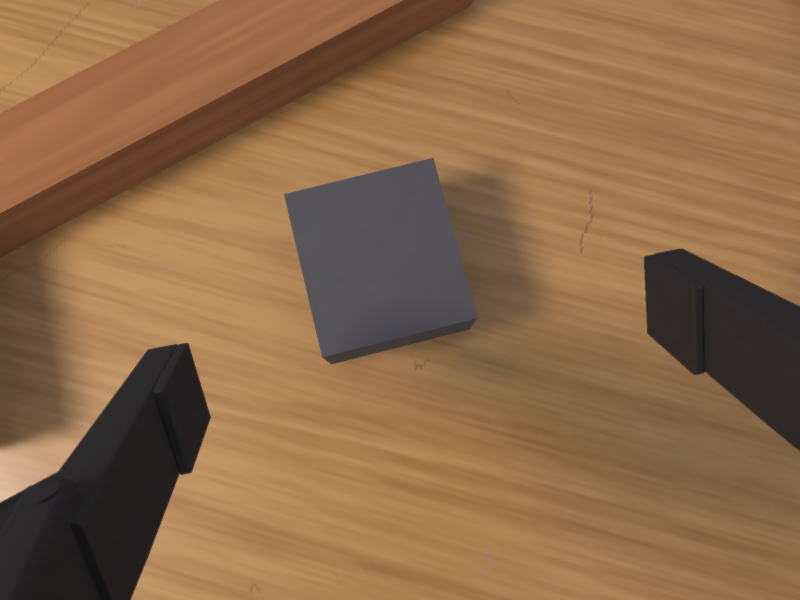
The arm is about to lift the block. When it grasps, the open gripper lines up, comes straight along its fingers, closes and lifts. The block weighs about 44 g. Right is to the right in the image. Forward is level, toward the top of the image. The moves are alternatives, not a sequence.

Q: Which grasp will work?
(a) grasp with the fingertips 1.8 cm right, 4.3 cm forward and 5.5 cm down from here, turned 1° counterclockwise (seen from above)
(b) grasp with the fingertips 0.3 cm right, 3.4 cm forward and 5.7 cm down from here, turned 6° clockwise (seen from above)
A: (b)

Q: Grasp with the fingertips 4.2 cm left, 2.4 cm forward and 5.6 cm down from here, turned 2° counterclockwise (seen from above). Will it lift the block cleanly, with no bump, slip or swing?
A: No.

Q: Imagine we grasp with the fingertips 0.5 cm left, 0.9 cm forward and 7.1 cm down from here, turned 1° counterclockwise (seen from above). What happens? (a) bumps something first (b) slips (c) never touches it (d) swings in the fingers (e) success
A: a

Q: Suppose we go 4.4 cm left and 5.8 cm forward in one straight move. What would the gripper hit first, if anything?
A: Nothing

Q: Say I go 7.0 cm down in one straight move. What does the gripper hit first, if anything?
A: The table

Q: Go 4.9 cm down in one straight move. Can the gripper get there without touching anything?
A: Yes.
